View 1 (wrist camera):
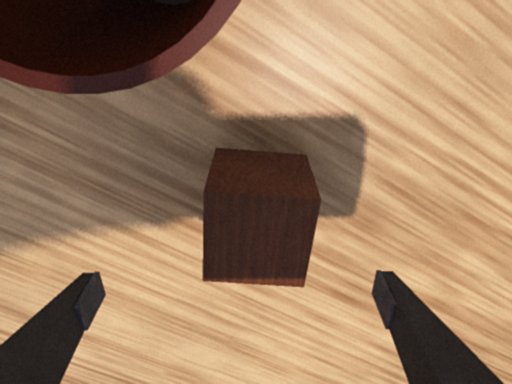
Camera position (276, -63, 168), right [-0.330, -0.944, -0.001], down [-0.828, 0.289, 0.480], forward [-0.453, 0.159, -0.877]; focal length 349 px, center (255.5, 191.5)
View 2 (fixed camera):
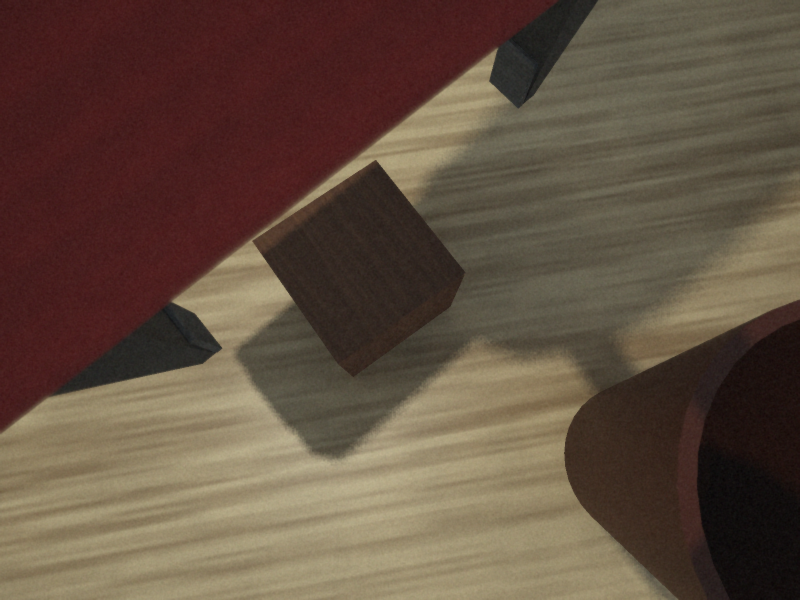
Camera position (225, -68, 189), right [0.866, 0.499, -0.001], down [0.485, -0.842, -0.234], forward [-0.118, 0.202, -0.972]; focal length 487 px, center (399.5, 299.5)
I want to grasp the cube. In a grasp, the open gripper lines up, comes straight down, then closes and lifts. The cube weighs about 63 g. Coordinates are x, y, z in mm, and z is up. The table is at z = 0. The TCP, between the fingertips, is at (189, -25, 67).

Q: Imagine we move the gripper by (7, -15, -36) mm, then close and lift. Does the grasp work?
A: Yes

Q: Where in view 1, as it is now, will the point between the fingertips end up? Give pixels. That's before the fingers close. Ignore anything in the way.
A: (266, 208)

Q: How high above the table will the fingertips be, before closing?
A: 31 mm

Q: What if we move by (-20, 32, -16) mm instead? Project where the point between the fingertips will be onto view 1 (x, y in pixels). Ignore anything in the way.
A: (191, 304)

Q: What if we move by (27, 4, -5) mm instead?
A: (203, 223)

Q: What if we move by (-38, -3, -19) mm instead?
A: (274, 309)

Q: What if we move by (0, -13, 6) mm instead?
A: (270, 284)

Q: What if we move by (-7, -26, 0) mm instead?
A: (309, 277)

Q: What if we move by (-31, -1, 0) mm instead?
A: (265, 334)
